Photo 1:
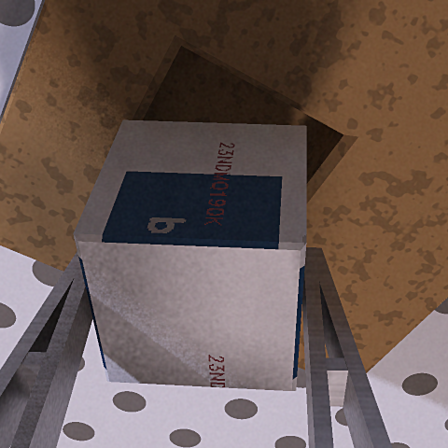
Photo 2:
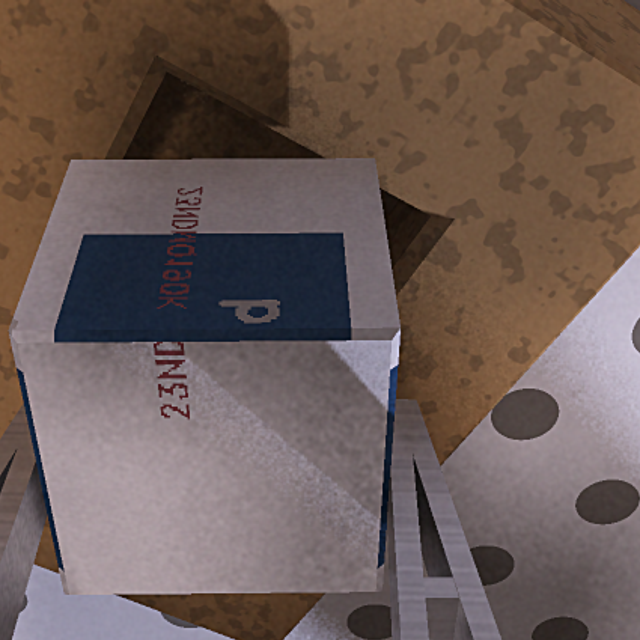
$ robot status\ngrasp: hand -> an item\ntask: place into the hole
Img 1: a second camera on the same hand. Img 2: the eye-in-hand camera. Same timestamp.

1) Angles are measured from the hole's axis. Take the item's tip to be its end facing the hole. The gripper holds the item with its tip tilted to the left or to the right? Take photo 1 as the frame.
The tip is tilted to the right.
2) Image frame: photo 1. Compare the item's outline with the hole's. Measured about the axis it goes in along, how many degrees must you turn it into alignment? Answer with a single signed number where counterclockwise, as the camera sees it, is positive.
-30 degrees
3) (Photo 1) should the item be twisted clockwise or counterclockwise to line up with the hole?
clockwise
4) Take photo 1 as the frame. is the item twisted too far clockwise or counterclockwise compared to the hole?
counterclockwise
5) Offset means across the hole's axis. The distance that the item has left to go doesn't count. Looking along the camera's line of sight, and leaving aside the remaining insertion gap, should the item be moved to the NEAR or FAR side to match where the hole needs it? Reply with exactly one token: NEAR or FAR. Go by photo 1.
NEAR
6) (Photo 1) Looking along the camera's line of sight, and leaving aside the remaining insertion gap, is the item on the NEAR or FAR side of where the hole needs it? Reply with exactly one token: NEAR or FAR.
FAR
